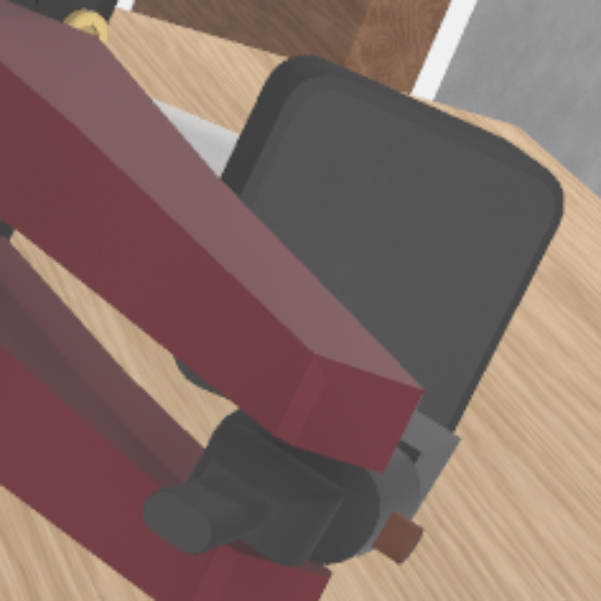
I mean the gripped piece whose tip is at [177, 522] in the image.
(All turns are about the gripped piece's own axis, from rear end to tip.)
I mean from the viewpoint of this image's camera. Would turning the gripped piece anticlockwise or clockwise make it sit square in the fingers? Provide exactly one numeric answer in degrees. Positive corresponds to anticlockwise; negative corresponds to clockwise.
4
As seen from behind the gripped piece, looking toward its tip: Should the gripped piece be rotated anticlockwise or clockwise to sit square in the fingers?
Clockwise
